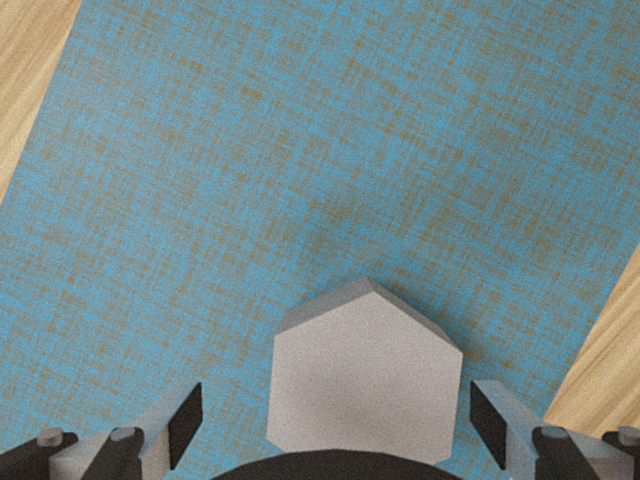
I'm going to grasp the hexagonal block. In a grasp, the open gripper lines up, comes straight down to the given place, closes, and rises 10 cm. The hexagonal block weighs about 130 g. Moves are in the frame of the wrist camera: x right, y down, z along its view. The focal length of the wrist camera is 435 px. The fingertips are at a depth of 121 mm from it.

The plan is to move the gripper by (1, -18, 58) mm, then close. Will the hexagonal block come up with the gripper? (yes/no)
no

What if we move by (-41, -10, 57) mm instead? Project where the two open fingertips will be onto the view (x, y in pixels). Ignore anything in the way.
(140, 325) and (320, 324)

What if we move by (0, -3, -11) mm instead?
(190, 406) and (485, 405)
